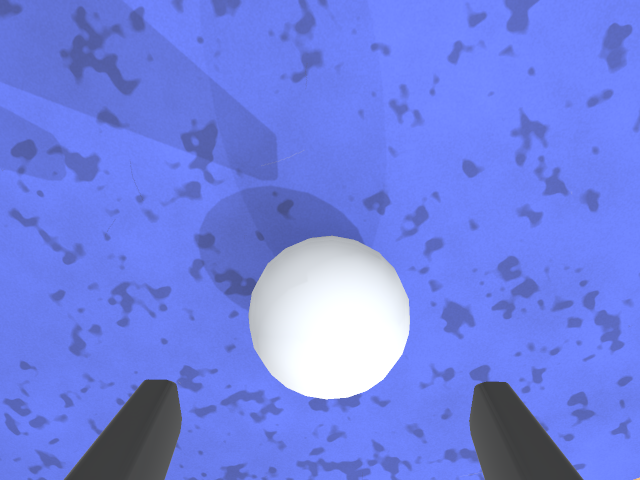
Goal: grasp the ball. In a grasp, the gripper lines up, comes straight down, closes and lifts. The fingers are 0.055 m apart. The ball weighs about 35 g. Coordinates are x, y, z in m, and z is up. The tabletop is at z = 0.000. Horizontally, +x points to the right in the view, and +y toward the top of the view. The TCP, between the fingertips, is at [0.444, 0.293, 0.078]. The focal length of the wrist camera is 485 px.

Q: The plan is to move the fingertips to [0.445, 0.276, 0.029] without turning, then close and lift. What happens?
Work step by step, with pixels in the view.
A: Open fingertips: [236, 329] and [423, 330]
Their height above the table: 0.029 m
Way in: clear.
The fingers overlap it by 0.019 m from their tips.
Width at the pads: 0.046 m
Once gripped, the pads press on it about 10° from head-on.
Weight: about 35 g
Center of mass: [329, 315], 0.001 m horizontally from the middle of where it's gripped
The pads can hold that.
Answer: It's held firmly, and lifts cleanly.

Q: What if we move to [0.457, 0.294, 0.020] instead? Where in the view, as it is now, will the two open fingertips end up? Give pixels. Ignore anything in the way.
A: [276, 261] and [462, 262]

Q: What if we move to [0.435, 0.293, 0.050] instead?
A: [176, 319] and [402, 320]

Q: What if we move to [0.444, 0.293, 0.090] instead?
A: [159, 452] and [490, 455]

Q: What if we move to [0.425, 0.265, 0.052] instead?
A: [148, 411] and [357, 413]

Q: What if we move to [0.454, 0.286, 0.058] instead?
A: [250, 364] and [488, 366]
